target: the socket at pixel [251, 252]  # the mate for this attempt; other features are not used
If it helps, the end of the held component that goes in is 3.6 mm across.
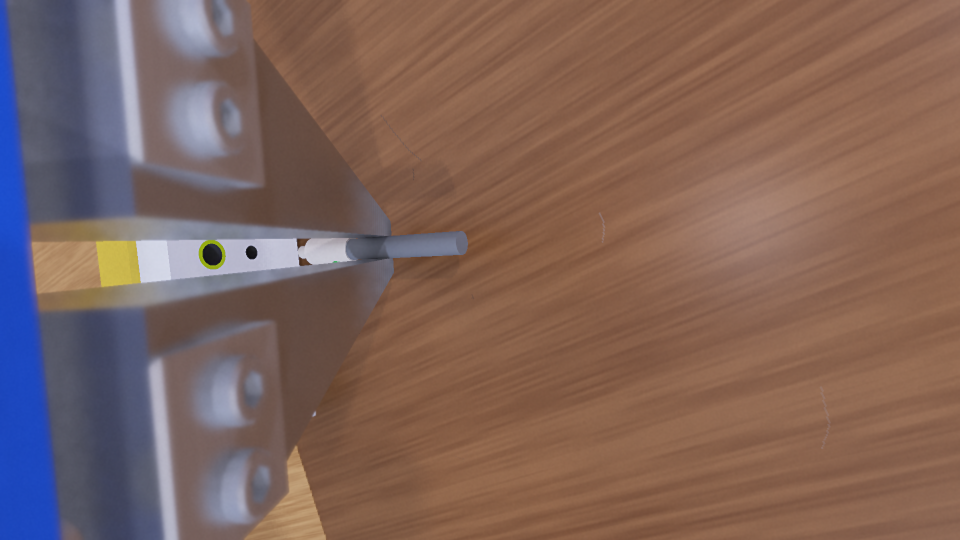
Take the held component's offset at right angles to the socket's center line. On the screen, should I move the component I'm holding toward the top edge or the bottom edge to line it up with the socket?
top
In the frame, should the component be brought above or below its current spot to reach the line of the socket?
Above
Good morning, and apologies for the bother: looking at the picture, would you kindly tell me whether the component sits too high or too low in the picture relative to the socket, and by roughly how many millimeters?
Too low, by 1.7 mm
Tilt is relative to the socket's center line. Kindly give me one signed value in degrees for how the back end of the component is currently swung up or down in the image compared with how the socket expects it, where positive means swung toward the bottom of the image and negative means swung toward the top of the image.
+2°
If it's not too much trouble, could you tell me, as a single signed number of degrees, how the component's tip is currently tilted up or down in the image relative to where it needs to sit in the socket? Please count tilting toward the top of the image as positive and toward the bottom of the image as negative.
+2°
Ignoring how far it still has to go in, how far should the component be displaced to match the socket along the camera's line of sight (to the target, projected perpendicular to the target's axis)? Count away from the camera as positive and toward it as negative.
-11.3 mm
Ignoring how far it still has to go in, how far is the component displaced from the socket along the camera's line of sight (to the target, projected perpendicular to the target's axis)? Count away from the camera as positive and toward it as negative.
+11.3 mm
